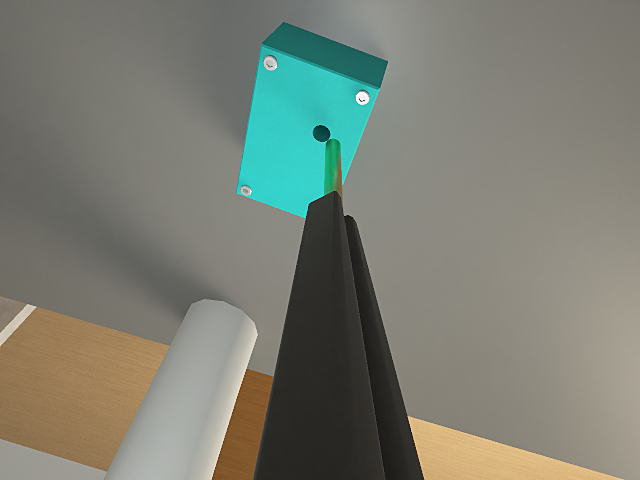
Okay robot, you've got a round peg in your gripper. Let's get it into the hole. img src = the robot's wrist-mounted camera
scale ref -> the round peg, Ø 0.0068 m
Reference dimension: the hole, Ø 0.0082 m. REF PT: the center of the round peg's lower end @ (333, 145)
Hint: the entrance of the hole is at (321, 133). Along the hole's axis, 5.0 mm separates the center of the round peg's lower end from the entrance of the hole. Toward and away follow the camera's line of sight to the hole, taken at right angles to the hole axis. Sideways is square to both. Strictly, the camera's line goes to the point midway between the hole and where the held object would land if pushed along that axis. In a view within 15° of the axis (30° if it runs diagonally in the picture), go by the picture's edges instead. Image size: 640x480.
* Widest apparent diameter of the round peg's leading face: 11 px
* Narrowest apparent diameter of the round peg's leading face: 10 px
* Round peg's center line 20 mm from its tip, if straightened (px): (323, 168)
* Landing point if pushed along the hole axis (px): (335, 139)
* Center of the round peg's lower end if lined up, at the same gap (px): (319, 138)

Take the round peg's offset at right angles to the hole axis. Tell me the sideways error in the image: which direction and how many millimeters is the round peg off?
Right, 7 mm

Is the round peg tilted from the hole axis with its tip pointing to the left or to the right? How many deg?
Left, 8°

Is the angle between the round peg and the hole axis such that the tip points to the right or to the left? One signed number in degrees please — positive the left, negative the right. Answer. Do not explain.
8

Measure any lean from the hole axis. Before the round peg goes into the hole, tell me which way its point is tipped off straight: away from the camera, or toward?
Away

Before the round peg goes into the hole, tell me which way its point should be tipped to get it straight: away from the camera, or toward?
Toward
